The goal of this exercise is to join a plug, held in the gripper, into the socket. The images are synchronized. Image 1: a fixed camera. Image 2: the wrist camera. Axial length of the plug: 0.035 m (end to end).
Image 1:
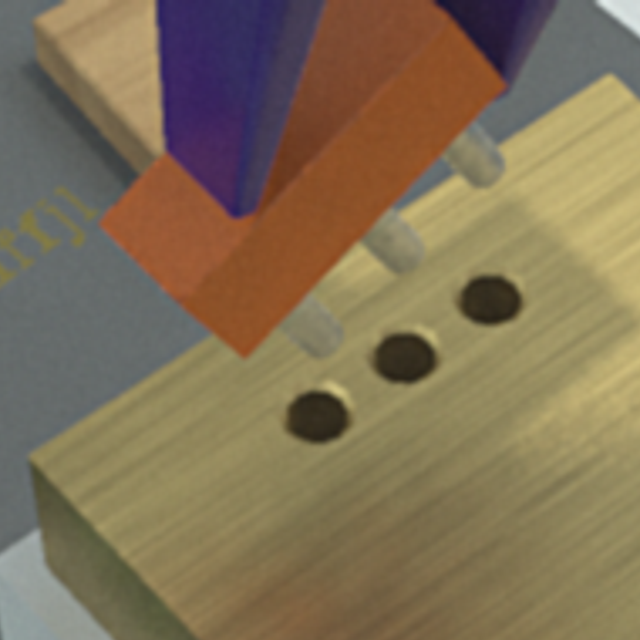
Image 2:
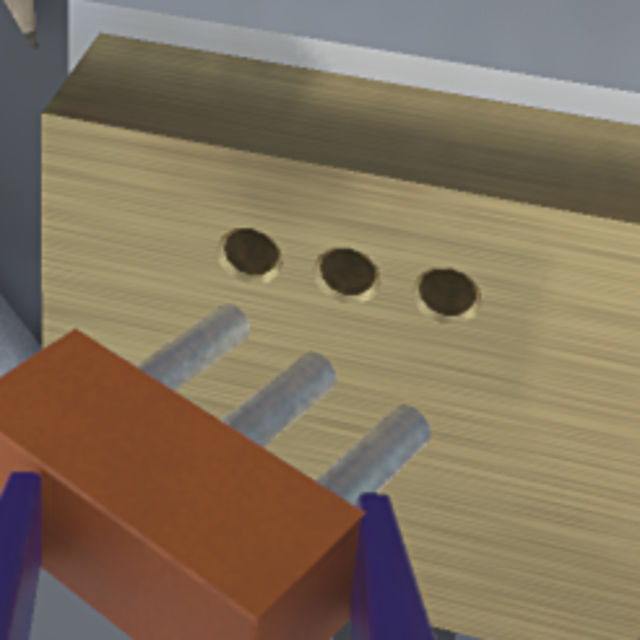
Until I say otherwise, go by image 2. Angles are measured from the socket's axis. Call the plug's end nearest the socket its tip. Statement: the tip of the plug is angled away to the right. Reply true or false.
true
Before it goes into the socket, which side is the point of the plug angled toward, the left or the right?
It's angled toward the right.
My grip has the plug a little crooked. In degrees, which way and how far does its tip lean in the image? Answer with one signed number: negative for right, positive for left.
-25°
